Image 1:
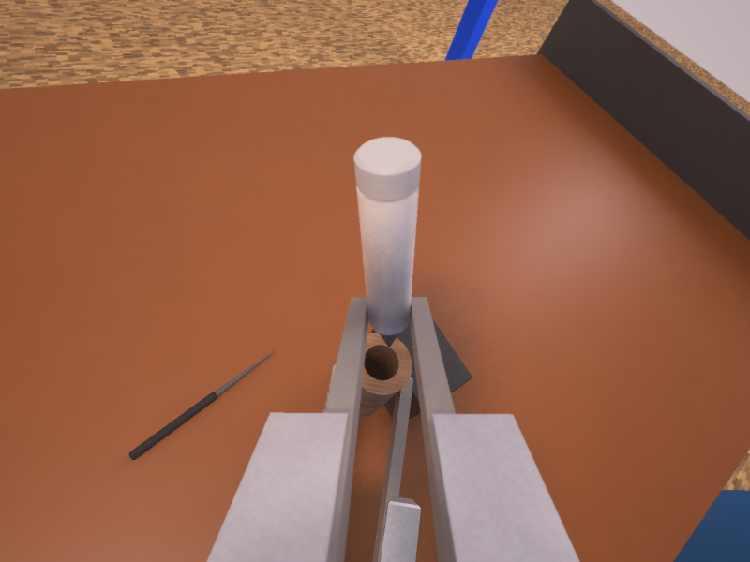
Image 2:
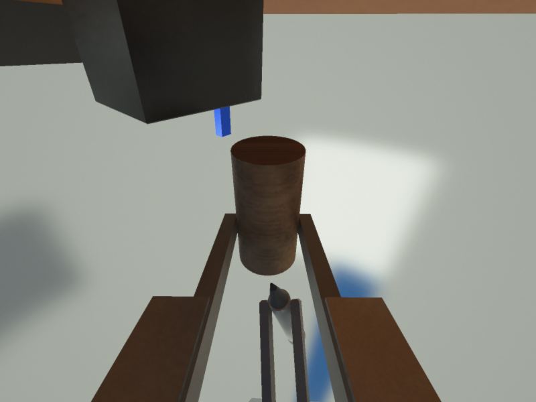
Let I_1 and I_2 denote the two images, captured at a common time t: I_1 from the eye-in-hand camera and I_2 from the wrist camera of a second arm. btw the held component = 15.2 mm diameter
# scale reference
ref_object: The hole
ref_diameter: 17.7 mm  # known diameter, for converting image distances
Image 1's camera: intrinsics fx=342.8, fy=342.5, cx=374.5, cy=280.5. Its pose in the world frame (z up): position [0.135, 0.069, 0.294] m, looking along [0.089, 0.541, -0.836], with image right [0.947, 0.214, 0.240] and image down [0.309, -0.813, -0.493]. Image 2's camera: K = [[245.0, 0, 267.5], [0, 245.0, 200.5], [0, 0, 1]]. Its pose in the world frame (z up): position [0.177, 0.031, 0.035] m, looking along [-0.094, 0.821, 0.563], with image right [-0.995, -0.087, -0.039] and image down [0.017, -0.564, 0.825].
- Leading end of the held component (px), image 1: [389, 345]
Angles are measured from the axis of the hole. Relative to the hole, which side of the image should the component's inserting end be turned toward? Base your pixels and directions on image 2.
Right
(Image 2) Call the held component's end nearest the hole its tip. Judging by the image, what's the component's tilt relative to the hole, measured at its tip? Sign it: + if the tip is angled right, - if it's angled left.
-15°
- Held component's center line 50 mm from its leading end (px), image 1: [388, 264]
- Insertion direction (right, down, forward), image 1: [-0.21, 0.50, 0.84]
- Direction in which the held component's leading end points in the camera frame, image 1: [0.04, 0.64, 0.77]
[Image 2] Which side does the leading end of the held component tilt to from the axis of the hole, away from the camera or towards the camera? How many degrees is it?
Towards, 7°
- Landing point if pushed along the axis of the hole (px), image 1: [376, 363]
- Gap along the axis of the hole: 25.6 mm
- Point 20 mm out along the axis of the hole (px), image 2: [267, 276]
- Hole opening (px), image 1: [381, 362]
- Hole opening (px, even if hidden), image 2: [267, 253]
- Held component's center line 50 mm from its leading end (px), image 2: [287, 317]
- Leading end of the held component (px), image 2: [271, 283]
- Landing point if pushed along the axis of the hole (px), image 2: [271, 254]
